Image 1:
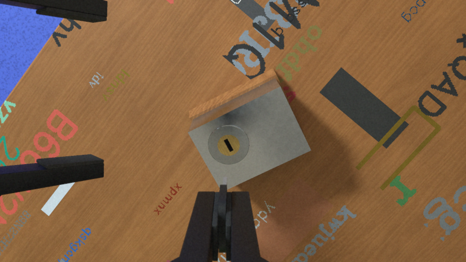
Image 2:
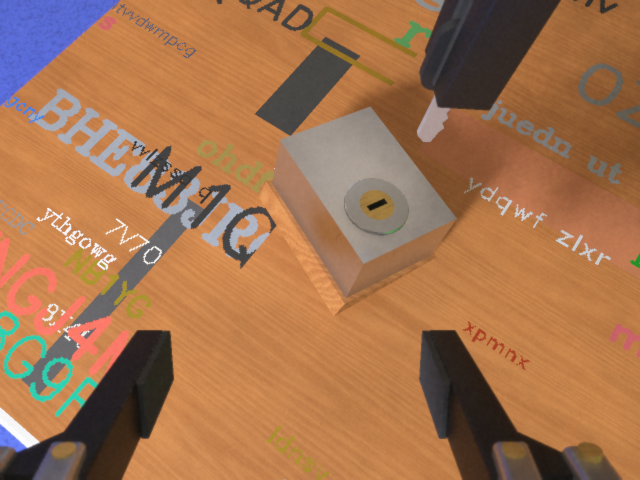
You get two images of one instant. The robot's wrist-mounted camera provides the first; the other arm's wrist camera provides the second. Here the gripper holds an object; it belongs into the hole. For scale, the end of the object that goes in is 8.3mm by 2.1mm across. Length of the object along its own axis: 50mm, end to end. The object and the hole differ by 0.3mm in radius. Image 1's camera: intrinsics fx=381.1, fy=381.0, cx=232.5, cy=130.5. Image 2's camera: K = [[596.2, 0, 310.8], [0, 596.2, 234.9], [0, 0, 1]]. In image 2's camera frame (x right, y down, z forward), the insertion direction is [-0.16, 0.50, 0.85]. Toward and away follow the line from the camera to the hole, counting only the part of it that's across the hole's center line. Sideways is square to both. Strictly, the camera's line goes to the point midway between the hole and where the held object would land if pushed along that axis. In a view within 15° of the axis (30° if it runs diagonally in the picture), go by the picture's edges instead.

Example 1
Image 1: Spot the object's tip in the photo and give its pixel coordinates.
x=225, y=181
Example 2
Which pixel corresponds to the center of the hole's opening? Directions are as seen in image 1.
x=228, y=145
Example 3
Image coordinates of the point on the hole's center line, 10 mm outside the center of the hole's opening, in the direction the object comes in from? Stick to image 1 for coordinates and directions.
x=228, y=150
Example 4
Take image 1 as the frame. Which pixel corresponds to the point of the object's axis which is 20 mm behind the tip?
x=224, y=199
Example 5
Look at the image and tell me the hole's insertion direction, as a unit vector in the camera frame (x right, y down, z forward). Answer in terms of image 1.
[0.00, -0.29, 0.96]
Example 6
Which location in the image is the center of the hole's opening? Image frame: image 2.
x=377, y=204
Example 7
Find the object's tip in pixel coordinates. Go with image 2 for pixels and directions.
x=426, y=139
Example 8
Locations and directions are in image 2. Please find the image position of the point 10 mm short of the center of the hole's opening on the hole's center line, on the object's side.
x=383, y=190
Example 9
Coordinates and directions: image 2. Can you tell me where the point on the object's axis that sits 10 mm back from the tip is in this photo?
x=436, y=120
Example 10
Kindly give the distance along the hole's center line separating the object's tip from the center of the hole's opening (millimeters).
43.6
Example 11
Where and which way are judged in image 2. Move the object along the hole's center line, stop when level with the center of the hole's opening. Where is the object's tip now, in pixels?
x=391, y=207
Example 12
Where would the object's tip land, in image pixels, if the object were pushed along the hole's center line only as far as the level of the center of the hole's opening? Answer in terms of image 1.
x=226, y=153
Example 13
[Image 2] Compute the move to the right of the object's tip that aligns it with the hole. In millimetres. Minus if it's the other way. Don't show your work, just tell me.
-5.7
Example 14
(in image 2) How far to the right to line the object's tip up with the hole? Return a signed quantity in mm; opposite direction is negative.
-5.7
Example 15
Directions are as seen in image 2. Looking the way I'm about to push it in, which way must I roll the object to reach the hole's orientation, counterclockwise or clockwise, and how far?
Counterclockwise, 27.1°.
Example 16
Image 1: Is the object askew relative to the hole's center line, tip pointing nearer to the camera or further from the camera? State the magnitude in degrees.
0.4° nearer
